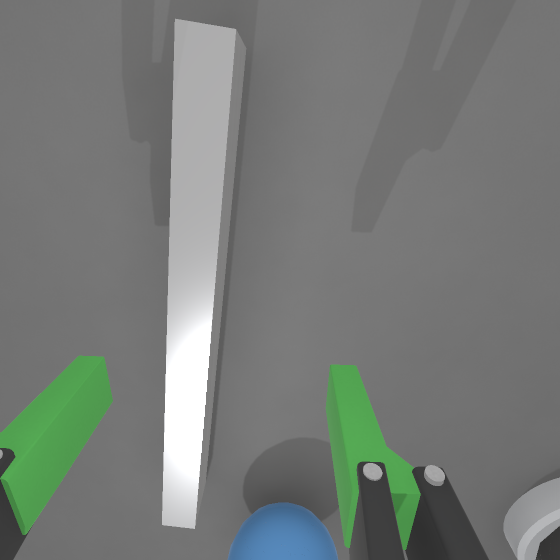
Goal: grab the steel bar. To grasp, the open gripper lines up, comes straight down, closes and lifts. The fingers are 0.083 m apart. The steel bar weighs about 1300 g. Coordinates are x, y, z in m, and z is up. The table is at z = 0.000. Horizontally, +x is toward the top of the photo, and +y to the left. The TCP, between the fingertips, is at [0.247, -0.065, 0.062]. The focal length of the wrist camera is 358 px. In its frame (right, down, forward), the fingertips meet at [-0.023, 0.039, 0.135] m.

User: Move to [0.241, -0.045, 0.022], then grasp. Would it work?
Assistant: Yes
